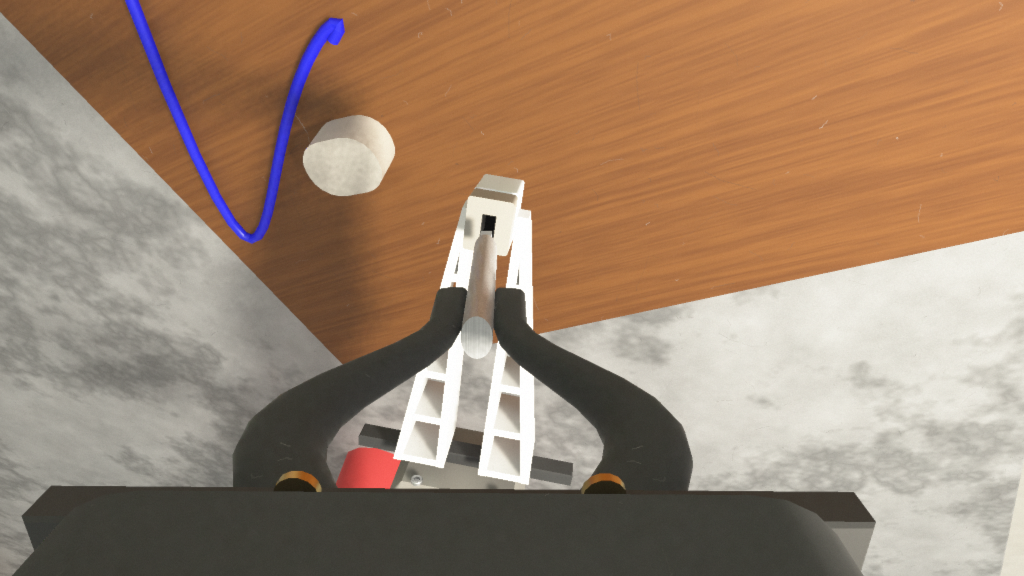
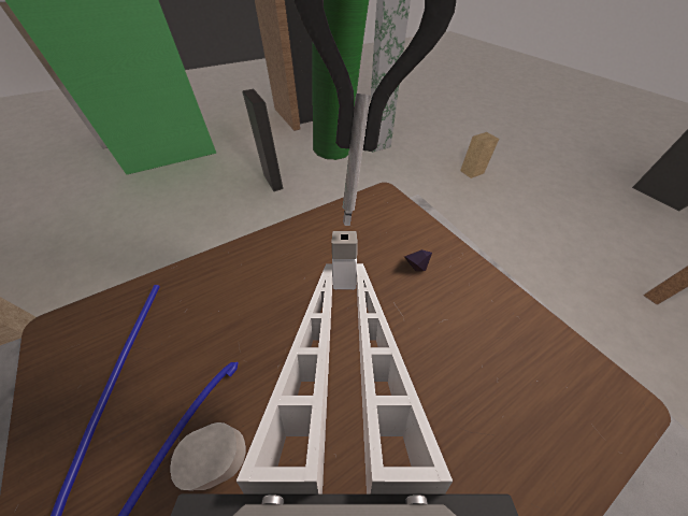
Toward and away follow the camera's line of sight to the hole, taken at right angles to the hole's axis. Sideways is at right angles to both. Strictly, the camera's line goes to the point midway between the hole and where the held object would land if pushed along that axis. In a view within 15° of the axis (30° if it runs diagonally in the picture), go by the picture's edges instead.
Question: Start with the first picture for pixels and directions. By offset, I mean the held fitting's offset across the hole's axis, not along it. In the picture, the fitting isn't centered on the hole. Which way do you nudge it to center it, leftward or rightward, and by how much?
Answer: Leftward, 1 mm
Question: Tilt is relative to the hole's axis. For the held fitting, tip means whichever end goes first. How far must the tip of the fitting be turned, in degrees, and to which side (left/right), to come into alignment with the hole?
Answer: 6.2 degrees, right
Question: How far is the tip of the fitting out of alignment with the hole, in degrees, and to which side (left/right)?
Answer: 6.2 degrees, left
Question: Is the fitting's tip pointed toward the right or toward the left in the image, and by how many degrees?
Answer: Toward the left, 6.2°
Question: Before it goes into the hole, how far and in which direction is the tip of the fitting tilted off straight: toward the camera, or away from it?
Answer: 3.0° away from the camera
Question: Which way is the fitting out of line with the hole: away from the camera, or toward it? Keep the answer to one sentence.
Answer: It is out of line away from the camera.
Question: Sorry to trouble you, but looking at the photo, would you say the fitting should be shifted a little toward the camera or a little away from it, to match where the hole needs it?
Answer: toward
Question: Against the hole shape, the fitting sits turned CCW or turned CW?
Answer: CCW
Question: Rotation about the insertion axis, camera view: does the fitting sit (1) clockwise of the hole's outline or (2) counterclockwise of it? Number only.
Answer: 2
